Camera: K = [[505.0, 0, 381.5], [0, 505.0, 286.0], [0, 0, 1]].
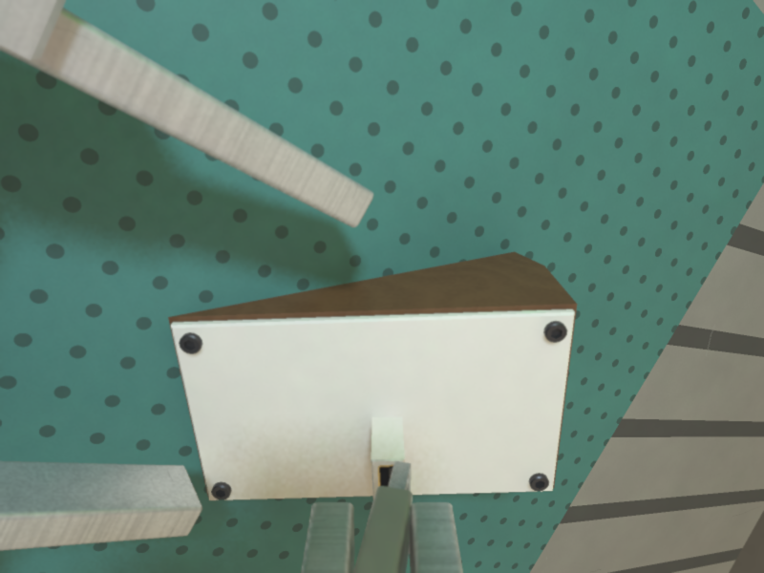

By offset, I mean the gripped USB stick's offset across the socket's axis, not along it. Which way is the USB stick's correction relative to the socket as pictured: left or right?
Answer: Left
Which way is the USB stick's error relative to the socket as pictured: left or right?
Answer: Right
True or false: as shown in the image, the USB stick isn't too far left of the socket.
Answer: True
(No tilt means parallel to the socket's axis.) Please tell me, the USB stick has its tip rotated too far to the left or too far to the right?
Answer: Too far to the right.
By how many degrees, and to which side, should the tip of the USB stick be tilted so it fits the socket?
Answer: 12° to the left
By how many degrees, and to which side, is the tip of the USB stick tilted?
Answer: 12° to the right
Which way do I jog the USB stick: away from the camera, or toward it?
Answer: away
